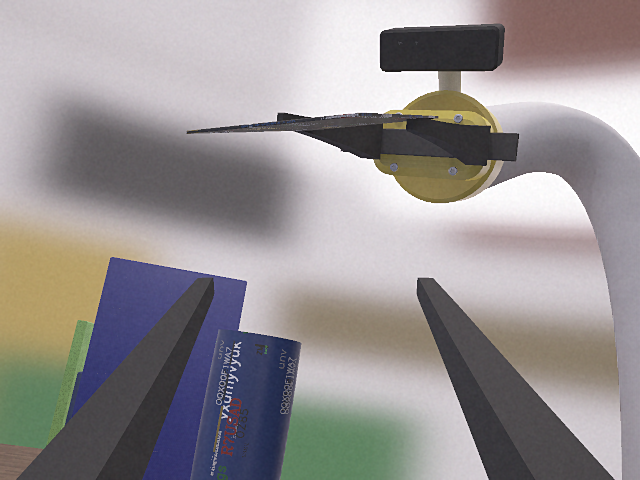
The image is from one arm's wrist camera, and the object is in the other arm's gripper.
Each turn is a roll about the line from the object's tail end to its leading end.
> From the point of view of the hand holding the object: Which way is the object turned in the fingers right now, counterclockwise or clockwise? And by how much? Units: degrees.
Clockwise, 6.9 deg
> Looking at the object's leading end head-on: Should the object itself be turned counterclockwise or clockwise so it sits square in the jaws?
Clockwise
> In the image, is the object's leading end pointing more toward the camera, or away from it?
Toward
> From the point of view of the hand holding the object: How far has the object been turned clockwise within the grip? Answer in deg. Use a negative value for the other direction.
6.9
